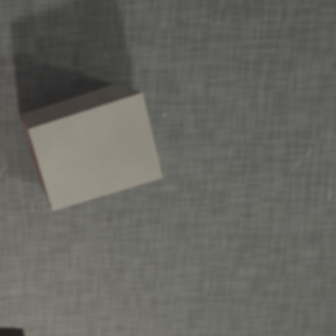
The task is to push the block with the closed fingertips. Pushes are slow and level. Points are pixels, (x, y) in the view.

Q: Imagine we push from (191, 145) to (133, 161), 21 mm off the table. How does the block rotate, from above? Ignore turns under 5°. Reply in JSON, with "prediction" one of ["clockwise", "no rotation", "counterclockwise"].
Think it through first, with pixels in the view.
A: In the view, it goes mostly left.
The center of mass is at (85, 144).
The push's line passes below the center of mass.
Pushing left, below the center of mass, turns it clockwise.
Answer: {"prediction": "clockwise"}
